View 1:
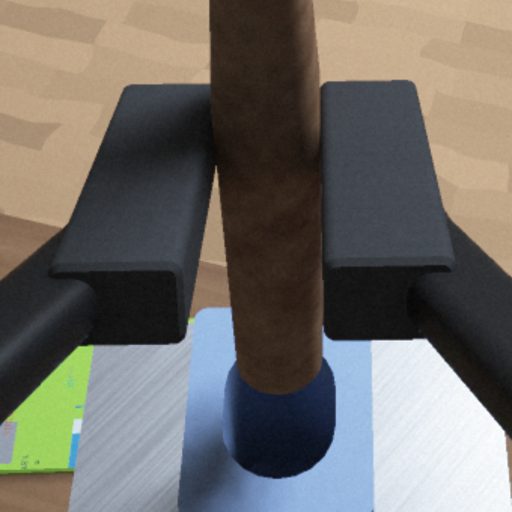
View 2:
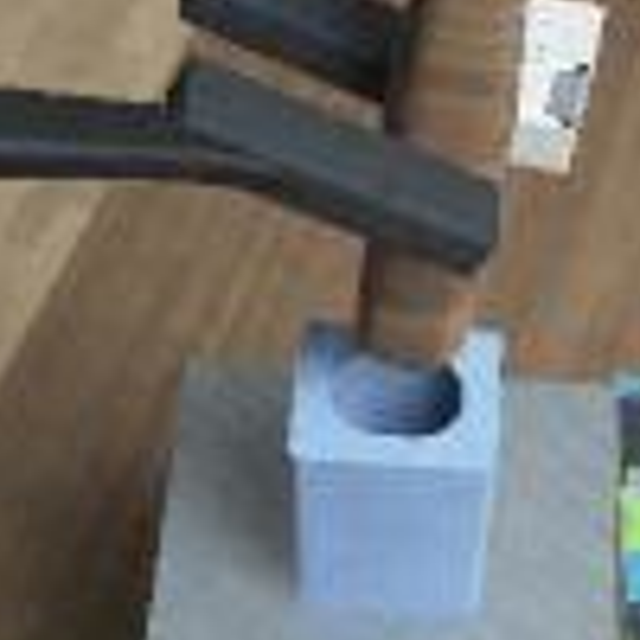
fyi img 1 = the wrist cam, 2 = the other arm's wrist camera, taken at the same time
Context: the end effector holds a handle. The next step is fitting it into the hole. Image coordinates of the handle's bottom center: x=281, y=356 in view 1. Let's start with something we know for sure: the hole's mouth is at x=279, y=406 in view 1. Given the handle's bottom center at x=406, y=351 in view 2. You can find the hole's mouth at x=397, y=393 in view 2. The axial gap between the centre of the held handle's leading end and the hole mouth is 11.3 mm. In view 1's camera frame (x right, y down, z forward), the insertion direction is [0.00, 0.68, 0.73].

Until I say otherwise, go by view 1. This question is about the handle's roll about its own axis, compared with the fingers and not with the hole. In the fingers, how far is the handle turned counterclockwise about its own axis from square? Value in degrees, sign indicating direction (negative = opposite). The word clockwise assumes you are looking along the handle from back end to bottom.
-1.4
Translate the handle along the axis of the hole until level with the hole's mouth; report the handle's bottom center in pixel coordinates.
x=284, y=398
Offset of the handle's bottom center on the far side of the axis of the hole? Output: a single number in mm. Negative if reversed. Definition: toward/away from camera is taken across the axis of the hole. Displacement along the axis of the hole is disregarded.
1.0
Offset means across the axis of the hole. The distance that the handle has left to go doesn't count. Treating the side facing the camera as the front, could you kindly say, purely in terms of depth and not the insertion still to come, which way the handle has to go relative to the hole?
Toward the front
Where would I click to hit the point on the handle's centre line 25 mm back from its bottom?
x=274, y=232
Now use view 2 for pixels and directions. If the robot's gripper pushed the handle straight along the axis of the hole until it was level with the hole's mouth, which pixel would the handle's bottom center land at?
x=404, y=397
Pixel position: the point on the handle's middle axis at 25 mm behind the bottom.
x=427, y=235
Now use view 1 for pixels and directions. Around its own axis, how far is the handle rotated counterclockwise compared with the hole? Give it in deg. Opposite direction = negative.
0.0
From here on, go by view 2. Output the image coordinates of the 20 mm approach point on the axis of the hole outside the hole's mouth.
x=401, y=308
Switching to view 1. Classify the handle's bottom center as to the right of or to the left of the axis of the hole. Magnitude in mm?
0.7 mm right
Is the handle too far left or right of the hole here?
right
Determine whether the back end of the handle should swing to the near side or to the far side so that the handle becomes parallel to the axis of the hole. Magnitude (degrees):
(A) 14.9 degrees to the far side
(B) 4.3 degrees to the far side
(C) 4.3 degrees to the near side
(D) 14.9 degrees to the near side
C
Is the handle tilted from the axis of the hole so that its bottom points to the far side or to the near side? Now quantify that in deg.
4.3 degrees to the near side
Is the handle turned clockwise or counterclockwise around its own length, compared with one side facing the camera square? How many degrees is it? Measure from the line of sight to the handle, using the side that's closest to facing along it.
4.8 degrees clockwise
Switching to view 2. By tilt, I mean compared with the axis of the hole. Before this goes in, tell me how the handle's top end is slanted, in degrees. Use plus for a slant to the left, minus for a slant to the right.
-4.3°
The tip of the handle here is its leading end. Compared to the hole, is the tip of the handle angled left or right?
Left.
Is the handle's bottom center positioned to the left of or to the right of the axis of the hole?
right
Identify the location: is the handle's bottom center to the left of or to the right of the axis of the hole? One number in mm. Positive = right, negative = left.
1.1
